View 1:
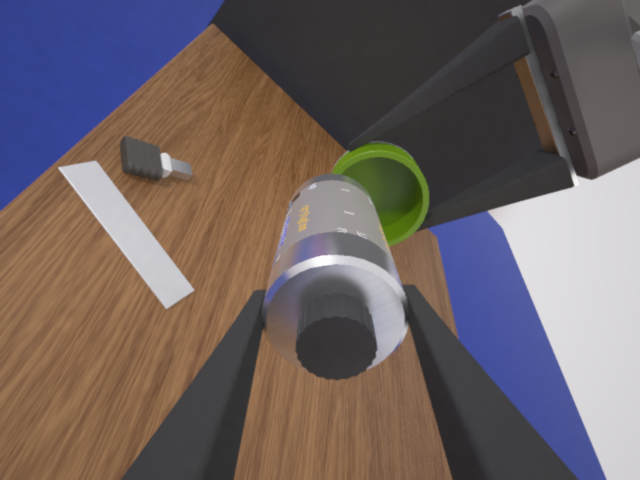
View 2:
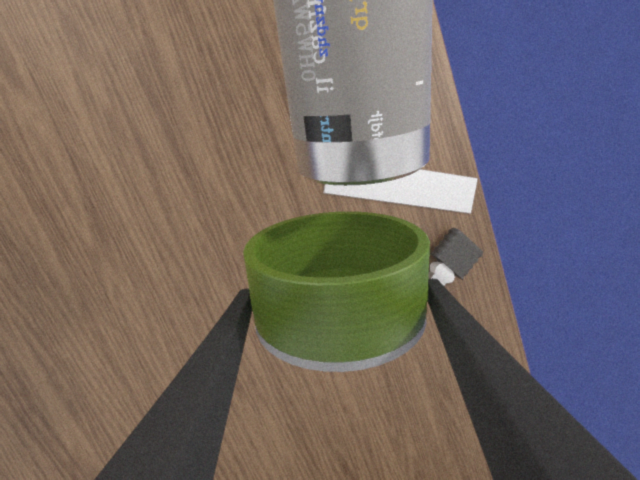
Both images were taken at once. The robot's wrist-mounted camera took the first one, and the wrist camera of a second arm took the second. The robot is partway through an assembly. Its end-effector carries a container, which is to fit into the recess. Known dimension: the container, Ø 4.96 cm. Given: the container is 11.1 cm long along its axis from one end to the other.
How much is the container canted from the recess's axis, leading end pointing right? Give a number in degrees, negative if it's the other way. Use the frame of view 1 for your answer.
-5
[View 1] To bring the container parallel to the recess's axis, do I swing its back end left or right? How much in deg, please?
5 degrees left
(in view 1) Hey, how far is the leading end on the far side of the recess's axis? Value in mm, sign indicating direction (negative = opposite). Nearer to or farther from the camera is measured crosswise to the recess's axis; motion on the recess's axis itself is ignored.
1.4
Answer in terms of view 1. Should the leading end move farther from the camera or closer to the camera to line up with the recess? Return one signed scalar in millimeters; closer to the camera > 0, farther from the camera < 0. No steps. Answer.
1.4
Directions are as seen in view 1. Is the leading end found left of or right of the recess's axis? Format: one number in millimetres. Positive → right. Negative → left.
-26.6
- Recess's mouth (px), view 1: (376, 202)
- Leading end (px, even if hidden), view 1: (330, 215)
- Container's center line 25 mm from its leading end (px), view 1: (331, 232)
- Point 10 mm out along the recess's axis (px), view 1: (377, 208)
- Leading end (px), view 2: (362, 166)
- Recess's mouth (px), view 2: (335, 239)
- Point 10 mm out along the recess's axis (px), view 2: (333, 211)
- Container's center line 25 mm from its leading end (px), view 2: (357, 97)
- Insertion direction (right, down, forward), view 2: [0.07, 0.92, 0.38]
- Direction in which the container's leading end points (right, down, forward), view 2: [0.11, 0.89, 0.44]
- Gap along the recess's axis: 20.0 mm
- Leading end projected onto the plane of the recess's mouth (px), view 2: (363, 215)
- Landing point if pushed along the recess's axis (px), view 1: (333, 203)
